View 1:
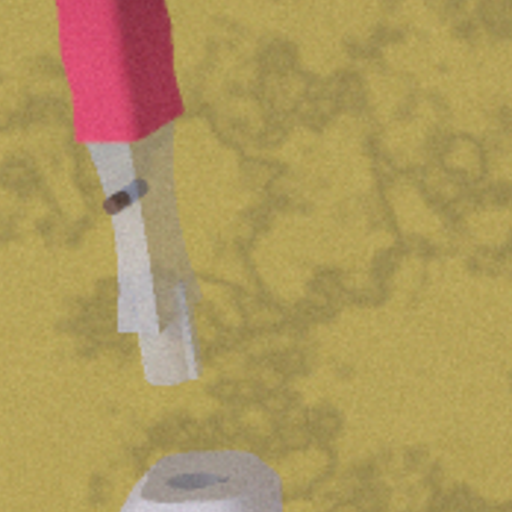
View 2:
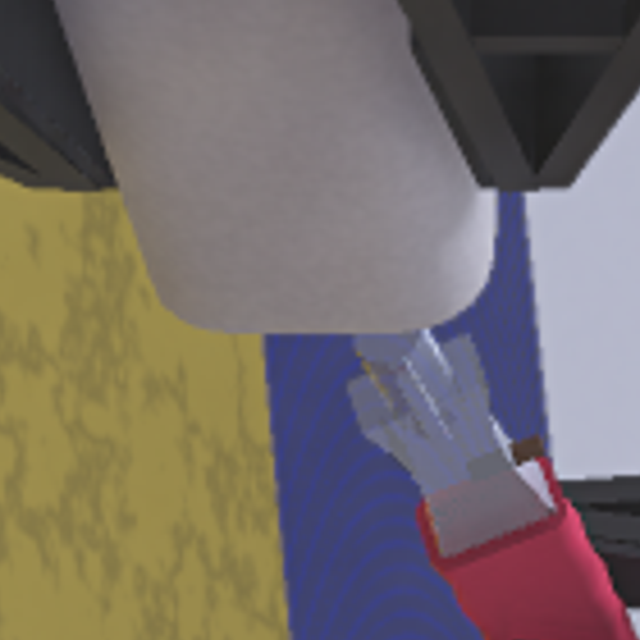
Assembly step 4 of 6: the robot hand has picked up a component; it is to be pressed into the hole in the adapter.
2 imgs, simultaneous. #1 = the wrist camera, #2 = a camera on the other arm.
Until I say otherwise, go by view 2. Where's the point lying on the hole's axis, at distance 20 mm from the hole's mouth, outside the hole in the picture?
(400, 435)
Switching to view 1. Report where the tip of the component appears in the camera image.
(171, 375)
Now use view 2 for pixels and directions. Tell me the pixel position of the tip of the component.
(387, 333)
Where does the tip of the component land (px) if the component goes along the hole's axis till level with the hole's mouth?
(364, 233)
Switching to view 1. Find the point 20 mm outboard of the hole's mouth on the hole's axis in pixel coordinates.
(180, 273)
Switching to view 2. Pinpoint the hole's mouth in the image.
(357, 252)
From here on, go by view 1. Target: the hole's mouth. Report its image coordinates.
(193, 481)
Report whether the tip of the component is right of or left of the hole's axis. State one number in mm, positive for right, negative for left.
-1.5
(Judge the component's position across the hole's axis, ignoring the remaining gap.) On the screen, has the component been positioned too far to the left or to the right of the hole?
It has been positioned too far to the left.
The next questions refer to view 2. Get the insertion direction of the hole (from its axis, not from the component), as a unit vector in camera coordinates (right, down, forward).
[-0.03, -0.53, -0.85]
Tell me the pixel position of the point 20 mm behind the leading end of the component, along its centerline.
(473, 482)
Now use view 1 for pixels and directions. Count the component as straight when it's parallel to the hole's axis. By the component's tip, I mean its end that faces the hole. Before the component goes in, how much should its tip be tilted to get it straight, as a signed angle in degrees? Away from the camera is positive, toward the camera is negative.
-9°
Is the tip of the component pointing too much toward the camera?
No
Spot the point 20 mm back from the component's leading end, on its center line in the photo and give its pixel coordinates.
(138, 173)
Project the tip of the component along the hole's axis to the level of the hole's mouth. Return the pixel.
(177, 482)
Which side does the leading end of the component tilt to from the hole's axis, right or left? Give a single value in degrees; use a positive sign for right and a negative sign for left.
5
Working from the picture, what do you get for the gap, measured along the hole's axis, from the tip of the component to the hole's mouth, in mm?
10.4
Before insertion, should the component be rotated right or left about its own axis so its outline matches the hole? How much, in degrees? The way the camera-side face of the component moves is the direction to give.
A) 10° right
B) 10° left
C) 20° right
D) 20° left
C
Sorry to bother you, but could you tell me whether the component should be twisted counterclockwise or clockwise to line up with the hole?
Counterclockwise
